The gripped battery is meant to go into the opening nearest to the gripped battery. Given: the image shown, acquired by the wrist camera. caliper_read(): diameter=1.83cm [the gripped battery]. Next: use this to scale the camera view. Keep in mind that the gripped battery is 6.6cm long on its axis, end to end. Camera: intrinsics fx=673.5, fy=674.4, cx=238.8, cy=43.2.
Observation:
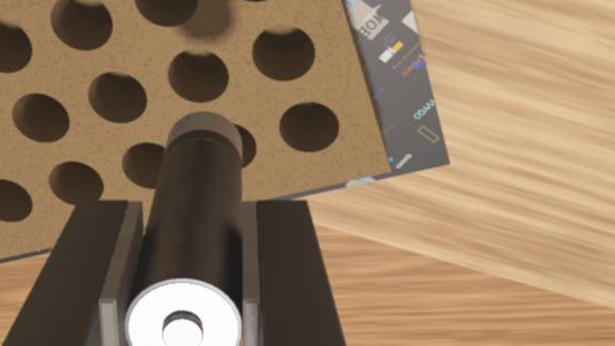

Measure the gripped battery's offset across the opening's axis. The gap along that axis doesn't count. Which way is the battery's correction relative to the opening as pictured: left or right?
Left

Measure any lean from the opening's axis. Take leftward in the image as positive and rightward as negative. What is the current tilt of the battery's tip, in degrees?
2°

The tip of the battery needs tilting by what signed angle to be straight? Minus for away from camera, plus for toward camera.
+10°

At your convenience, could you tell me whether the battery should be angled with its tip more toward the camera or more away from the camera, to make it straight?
Toward

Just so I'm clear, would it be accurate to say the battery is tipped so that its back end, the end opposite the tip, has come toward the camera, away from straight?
Yes

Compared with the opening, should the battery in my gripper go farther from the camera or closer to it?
It should go farther from the camera.

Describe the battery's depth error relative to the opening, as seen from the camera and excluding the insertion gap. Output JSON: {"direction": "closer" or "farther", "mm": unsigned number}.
{"direction": "closer", "mm": 6.2}

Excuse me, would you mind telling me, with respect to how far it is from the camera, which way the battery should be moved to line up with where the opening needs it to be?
Farther from the camera
